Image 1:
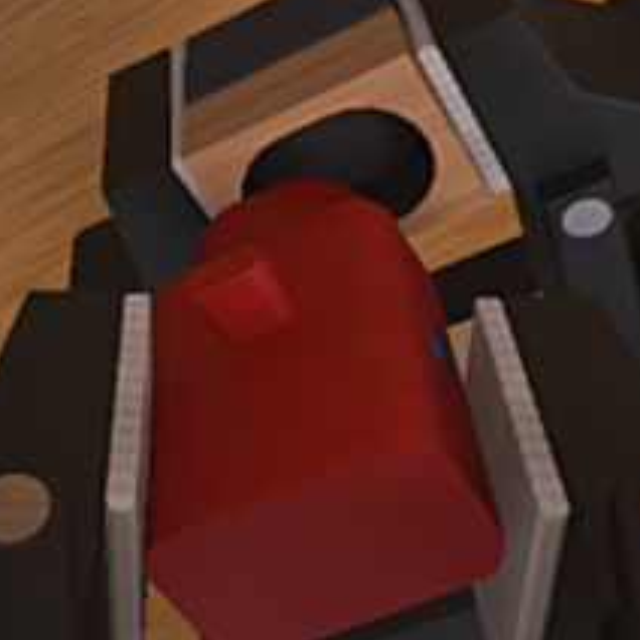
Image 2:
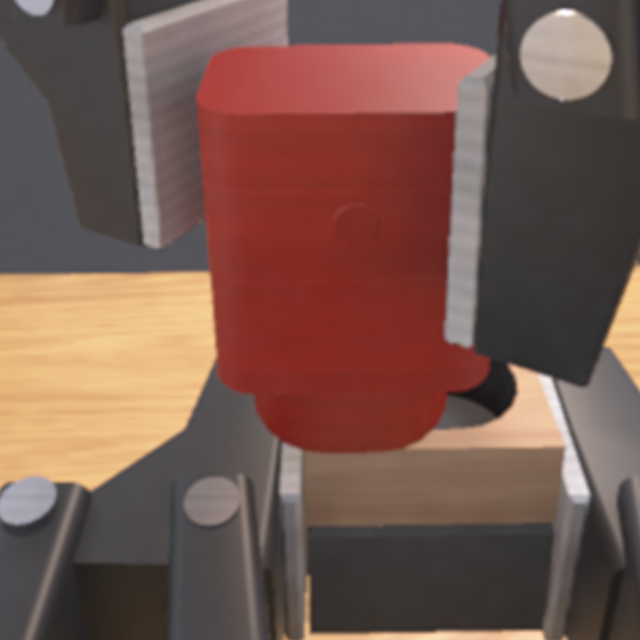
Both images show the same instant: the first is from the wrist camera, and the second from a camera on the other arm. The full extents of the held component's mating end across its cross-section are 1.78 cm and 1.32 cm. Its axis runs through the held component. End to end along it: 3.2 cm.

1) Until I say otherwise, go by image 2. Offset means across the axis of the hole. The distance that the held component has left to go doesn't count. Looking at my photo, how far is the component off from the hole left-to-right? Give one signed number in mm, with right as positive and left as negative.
-6.8 mm
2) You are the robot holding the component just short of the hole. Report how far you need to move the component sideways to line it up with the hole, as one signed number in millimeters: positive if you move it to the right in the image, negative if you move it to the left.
+6.8 mm
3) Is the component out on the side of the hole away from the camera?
No
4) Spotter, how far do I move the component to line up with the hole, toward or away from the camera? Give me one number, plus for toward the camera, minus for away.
-4.1 mm
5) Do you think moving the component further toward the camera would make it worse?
Yes
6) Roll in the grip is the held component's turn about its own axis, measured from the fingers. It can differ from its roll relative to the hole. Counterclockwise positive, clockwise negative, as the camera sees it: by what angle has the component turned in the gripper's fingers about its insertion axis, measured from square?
30°
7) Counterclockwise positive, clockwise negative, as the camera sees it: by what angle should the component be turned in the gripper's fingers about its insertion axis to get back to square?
-30°
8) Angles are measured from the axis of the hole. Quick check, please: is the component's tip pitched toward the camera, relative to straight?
No
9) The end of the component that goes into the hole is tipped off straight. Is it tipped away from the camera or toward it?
away
